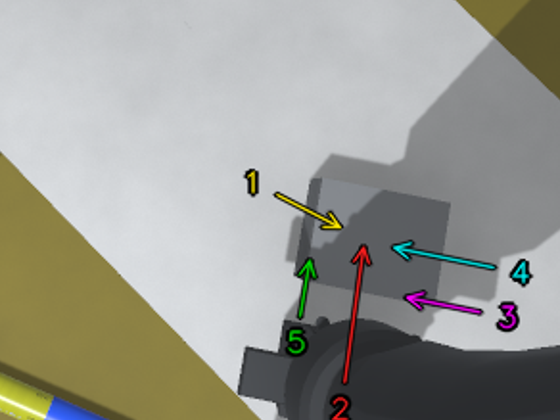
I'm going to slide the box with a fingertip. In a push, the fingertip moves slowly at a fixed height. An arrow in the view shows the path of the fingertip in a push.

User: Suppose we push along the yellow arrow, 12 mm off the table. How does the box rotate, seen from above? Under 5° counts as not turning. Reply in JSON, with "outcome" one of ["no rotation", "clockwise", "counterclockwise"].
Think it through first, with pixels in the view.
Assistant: The push goes from (276, 194) to (339, 227).
In the view, it goes mostly right.
The center of mass is at (369, 240).
The push's line passes through the center of mass.
Pushing right, through the center of mass, slides it with almost no turn.
Answer: {"outcome": "no rotation"}
